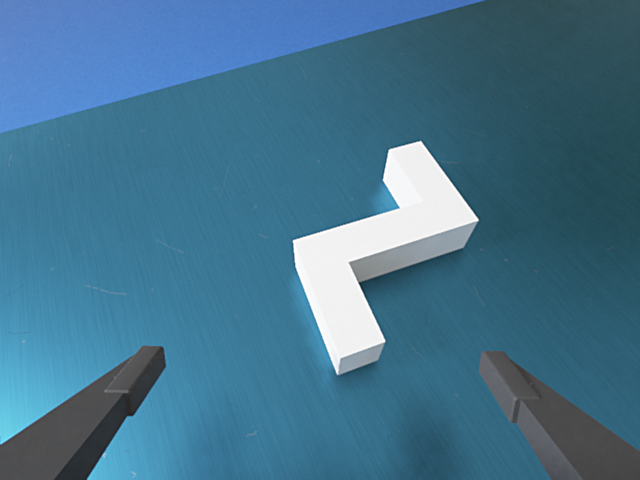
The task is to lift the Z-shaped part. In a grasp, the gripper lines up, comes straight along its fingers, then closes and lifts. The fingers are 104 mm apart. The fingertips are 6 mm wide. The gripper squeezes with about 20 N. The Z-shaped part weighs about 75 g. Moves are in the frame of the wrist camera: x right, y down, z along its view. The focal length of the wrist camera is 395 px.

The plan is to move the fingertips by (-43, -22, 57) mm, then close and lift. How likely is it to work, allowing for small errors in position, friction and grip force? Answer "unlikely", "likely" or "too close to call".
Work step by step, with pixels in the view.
Open fingertips: (122, 274) and (340, 277)
Their height above the table: 15 mm
Way in: a finger hits the Z-shaped part at (358, 304).
Answer: unlikely

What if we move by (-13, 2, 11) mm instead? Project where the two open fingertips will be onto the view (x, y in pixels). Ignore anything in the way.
(141, 352) and (430, 356)

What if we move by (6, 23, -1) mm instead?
(182, 426) and (499, 432)

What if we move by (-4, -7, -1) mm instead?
(151, 337) and (467, 342)
